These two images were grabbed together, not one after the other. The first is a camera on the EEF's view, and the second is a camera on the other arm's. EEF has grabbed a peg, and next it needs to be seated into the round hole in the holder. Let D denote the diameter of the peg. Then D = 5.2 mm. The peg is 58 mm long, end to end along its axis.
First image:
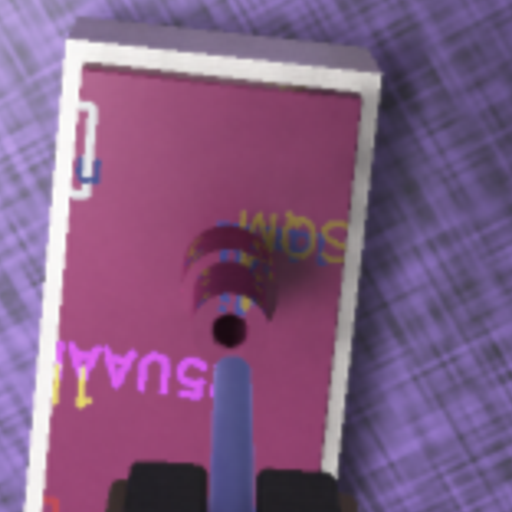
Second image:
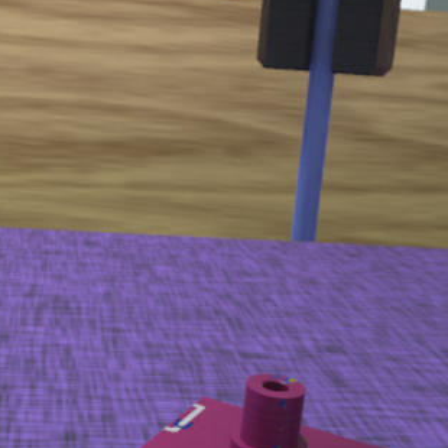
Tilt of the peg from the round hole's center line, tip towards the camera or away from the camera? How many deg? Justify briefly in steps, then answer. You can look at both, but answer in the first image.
If it were straight, the peg would be seen about 29° from end-on
It's seen about 27° from end-on
Its tail end leans 29 - 27 = 2° towards the camera, so its tip points away from the camera
Final answer: 2° away

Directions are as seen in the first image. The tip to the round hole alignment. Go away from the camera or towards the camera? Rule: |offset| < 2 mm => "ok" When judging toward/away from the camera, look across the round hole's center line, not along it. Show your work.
The first image: tip at (232, 373), round hole at (230, 331)
The second image: tip at (302, 239), round hole at (275, 385)
Let g be the gap along the axis, d the offset away from the first image's camera, and s the offset to the right in the first image
s ≈ 0.2 mm
In the first image it looks 5.4 mm out along the axis: 0.45 g + 0.89 d = 5.4
In the second image it looks 31.7 mm out along the axis: 0.92 g - 0.38 d - 0.06 s = 31.7
Solving: g = 30.6 mm, d = -9.4 mm
Final answer: away

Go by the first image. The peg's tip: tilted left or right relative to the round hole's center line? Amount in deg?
1° right

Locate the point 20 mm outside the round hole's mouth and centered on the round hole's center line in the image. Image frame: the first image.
(232, 397)

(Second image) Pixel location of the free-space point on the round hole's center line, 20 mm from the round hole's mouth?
(287, 297)

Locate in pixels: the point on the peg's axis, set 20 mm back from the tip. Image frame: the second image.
(313, 146)

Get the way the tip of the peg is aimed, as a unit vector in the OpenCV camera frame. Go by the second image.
[-0.07, 0.97, 0.23]

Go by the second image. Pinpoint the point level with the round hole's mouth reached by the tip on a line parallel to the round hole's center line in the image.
(285, 371)

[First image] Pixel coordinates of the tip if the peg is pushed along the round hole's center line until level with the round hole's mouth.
(229, 276)
